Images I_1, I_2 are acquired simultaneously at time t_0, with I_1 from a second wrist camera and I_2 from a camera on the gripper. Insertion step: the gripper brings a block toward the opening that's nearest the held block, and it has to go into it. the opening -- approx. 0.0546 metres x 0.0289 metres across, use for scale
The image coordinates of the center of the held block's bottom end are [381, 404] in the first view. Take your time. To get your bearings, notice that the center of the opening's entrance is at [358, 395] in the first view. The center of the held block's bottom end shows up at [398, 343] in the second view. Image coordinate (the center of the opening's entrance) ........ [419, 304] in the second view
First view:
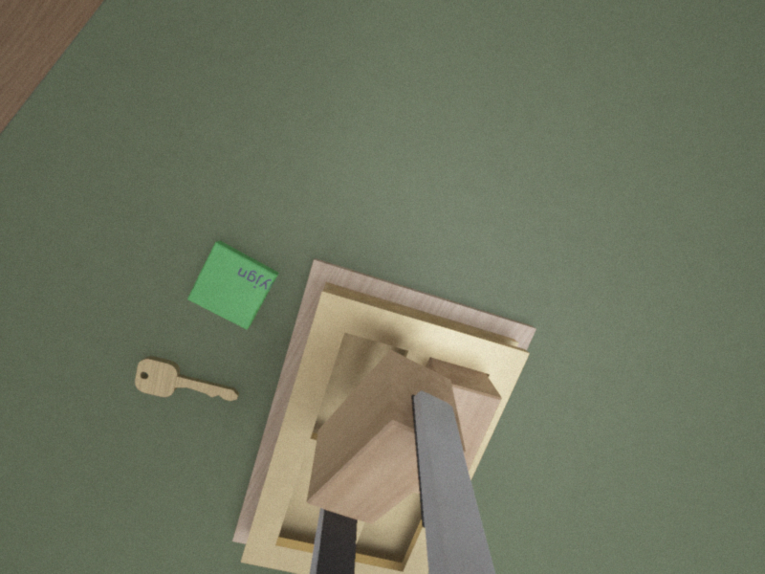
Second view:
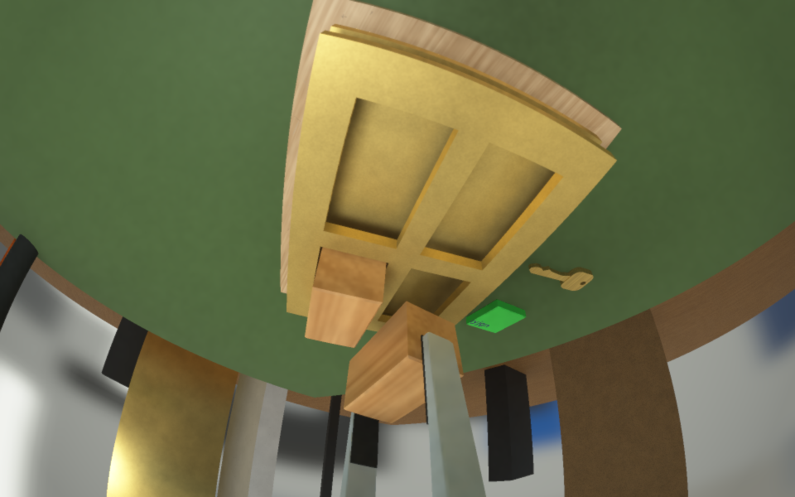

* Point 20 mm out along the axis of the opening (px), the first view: [357, 423]

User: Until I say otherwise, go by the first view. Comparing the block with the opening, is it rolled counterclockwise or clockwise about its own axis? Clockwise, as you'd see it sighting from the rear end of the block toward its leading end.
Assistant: Clockwise

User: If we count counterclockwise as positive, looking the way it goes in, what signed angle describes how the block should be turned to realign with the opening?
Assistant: 14.7°

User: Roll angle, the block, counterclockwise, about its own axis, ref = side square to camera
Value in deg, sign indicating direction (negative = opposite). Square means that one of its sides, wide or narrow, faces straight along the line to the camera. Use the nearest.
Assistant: -33.2

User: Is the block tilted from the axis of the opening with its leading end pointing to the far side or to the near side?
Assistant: Near side

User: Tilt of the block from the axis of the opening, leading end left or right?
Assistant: Right

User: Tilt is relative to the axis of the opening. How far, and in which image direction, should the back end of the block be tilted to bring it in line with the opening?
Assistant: 2.8° to the right
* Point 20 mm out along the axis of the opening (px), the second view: [418, 341]
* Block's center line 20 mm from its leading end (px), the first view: [380, 451]

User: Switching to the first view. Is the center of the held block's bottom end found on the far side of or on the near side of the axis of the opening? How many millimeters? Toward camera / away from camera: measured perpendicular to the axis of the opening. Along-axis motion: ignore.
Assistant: 7.3 mm to the near side

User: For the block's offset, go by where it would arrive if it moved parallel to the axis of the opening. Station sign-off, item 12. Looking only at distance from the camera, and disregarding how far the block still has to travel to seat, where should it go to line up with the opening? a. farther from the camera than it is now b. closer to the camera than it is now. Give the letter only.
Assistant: a

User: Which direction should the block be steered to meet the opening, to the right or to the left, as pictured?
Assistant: It should be steered to the left.

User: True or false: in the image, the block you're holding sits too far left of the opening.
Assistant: False
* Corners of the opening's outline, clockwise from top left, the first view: [344, 332], [408, 350], [370, 453], [310, 438]
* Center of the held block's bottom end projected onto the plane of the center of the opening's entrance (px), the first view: [379, 380]
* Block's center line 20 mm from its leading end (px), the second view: [398, 377]
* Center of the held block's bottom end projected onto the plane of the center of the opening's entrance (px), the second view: [400, 310]

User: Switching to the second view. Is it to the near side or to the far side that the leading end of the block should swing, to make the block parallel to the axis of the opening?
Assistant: Near side

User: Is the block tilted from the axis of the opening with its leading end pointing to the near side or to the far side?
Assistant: Far side
